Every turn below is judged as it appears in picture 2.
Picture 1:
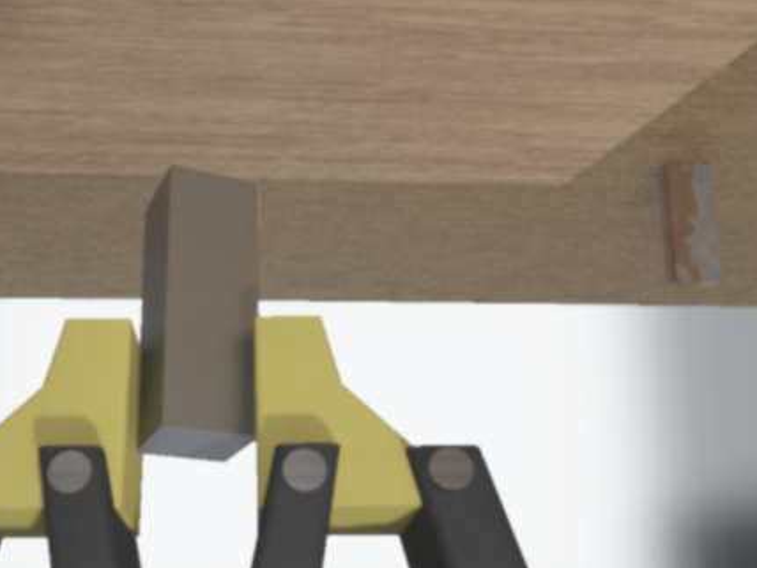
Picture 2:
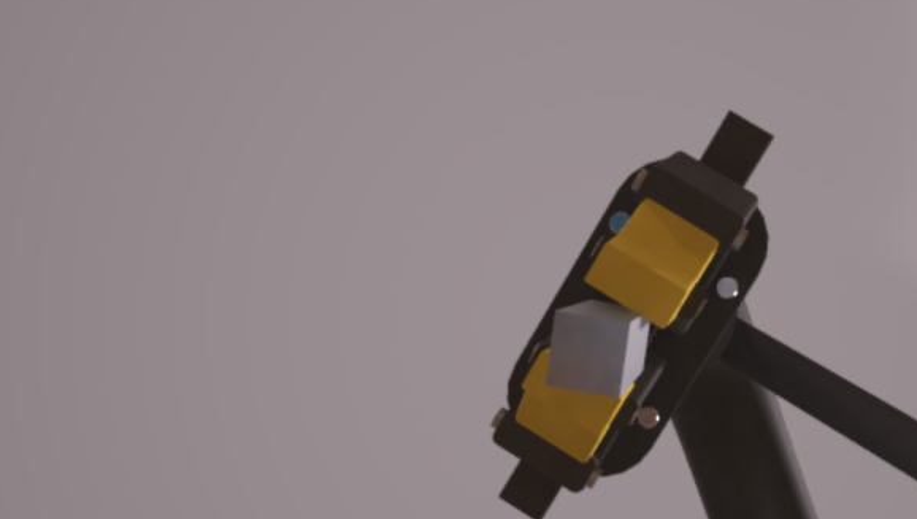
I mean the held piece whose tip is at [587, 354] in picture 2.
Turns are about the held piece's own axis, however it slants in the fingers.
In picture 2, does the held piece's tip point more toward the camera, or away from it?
Toward
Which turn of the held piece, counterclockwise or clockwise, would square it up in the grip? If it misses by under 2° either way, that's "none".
Clockwise
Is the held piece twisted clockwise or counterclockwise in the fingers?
Counterclockwise
